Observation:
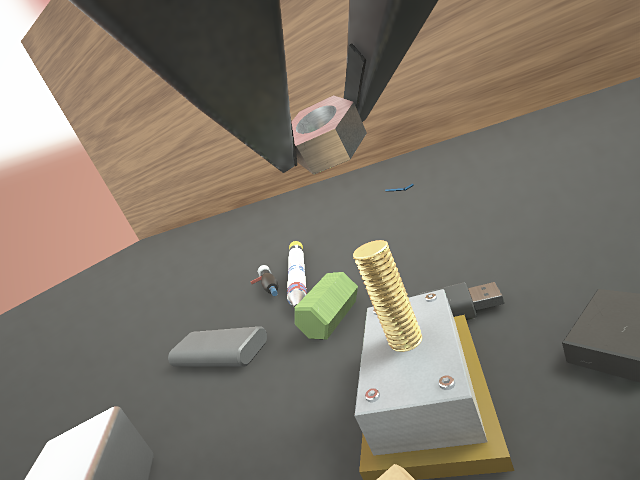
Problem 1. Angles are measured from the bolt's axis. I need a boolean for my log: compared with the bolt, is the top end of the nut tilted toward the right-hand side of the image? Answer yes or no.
no
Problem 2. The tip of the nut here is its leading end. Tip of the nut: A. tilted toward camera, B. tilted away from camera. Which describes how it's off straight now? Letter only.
B
